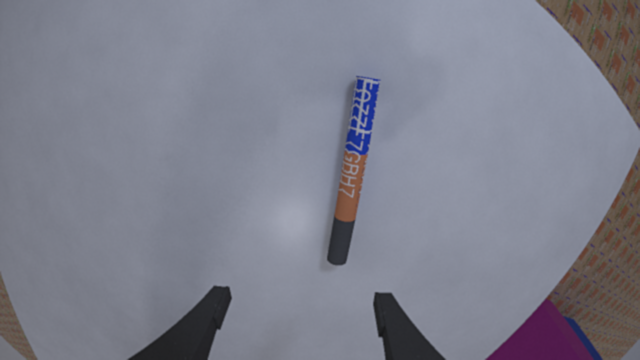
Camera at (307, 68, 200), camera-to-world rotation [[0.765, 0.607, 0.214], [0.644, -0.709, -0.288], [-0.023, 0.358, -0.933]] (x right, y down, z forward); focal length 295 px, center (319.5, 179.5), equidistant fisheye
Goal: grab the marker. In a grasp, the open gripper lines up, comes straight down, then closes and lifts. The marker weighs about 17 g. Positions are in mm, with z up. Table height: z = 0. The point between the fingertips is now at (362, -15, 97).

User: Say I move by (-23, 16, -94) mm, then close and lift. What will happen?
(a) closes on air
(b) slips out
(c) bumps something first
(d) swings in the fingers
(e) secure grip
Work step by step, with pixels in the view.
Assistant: Open fingertips: (253, 174) and (348, 176)
Their height above the table: 4 mm
Way in: a finger hits the marker at (352, 186).
Answer: c

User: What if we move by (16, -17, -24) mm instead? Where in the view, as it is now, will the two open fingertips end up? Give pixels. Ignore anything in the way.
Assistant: (250, 294) and (367, 298)

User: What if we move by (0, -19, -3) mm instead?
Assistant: (215, 306) and (346, 314)
